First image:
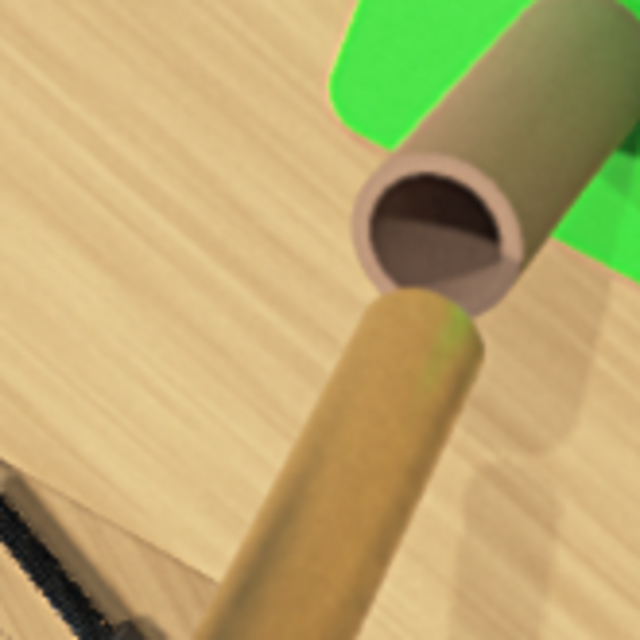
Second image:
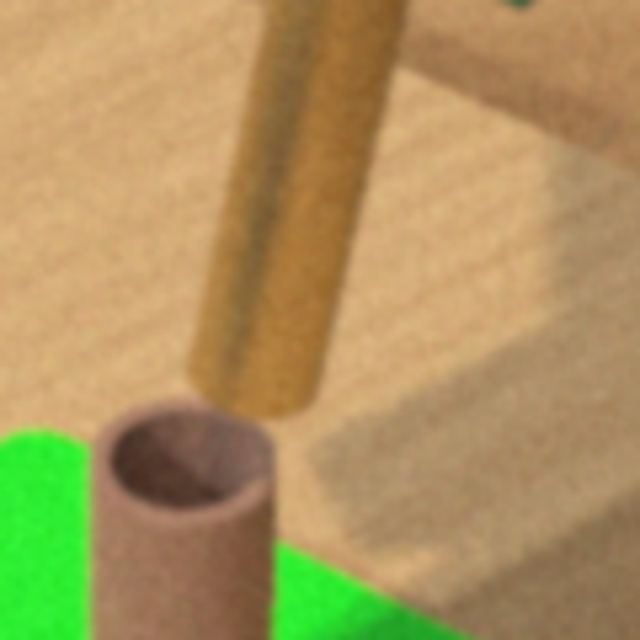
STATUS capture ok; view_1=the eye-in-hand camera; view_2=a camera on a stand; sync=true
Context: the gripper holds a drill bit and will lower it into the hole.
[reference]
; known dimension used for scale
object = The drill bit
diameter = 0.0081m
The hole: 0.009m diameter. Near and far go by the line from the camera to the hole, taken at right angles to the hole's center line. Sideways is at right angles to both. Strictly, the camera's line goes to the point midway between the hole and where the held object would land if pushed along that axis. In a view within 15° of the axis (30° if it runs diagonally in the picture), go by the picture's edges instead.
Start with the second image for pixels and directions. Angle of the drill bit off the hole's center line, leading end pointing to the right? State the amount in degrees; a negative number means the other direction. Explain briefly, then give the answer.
Leading end at (251, 386)
20 mm back along its center line: (311, 120)
If it were straight, that would be at (255, 120)
The difference has a component of 57.0 px to the right
At about 17.37 px/mm, that's 57.0 / 17.37 = 3.3 mm
Its rear end leans asin(3.3 / 20) = 9° that way, so its leading end points to the left
Answer: -9
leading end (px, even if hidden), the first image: (424, 336)
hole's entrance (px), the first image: (434, 239)
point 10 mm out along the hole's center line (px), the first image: (376, 309)
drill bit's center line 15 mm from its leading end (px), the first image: (348, 489)
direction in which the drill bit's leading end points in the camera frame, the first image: [0.37, -0.68, 0.63]
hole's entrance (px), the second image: (183, 460)
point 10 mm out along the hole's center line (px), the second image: (184, 331)
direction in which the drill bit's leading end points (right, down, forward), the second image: [-0.19, 0.84, 0.51]
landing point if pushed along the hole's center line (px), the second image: (250, 456)
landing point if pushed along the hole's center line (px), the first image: (455, 297)
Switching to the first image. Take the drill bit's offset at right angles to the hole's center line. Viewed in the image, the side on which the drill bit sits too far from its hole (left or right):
Right
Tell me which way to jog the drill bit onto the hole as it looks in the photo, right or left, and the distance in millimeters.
Left, 3.3 millimeters
